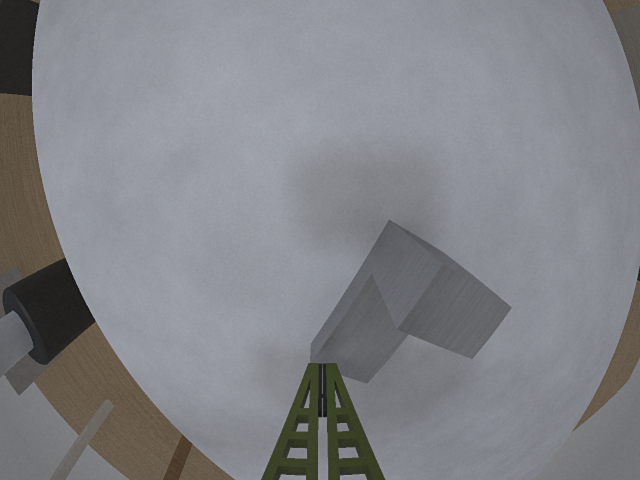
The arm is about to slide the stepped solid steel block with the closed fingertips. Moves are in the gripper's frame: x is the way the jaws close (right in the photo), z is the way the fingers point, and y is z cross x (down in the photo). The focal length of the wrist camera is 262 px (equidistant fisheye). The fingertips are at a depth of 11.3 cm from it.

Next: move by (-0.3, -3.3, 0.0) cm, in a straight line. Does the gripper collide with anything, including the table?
No.

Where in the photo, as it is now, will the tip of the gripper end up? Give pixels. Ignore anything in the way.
(314, 307)

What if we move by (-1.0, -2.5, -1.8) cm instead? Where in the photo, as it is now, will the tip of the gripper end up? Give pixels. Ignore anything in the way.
(295, 351)

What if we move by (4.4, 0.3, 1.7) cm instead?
(403, 345)

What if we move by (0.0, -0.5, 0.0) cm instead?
(322, 359)

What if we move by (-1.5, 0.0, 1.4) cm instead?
(293, 348)

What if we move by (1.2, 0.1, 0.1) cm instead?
(347, 366)
